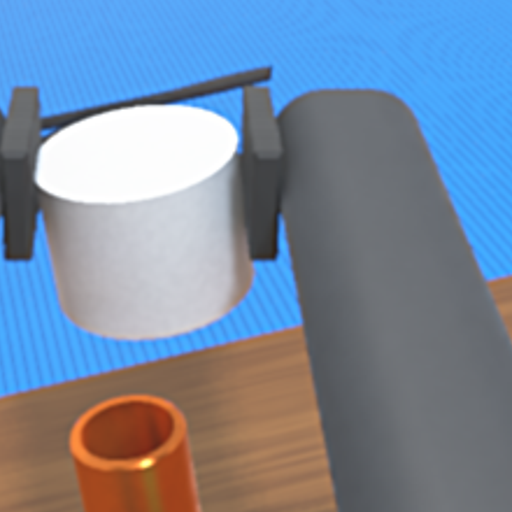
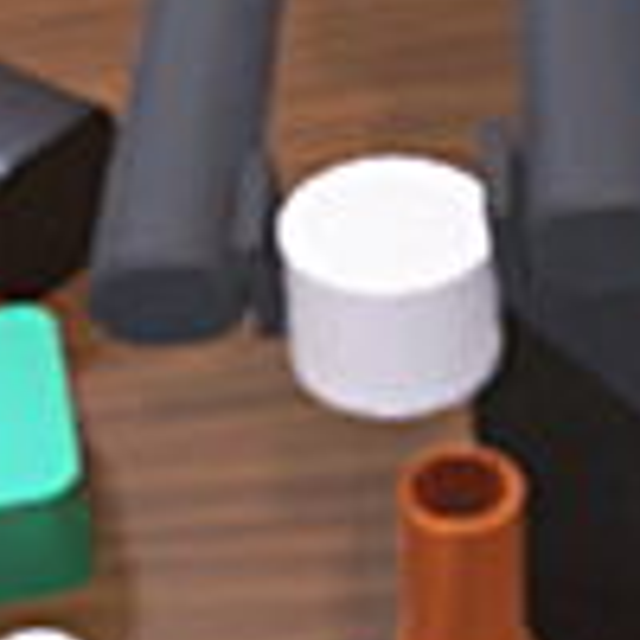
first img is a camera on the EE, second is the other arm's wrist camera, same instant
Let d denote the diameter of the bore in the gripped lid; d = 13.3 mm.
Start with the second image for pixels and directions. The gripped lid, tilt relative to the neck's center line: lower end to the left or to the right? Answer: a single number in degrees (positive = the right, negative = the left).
0
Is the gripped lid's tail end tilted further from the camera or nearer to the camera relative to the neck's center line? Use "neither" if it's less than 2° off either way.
neither
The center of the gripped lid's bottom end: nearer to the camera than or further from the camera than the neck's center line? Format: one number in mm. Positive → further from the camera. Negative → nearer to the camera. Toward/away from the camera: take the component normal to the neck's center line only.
1.0
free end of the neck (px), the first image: (127, 429)
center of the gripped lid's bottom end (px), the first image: (156, 285)
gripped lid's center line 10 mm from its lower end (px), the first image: (140, 190)
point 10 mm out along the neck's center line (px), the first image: (110, 344)
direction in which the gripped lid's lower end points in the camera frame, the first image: [0.15, 0.90, 0.41]
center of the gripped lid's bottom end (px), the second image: (395, 349)
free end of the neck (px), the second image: (459, 487)
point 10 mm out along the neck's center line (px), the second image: (456, 406)
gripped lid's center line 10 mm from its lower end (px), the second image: (390, 259)
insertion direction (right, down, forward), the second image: [0.05, 0.70, 0.71]
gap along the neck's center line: 16.1 mm
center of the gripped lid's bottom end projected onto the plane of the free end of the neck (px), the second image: (402, 482)
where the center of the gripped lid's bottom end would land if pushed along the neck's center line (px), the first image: (181, 427)
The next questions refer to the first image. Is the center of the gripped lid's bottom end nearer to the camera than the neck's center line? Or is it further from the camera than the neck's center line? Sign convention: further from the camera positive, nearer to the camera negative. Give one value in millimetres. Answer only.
-1.2
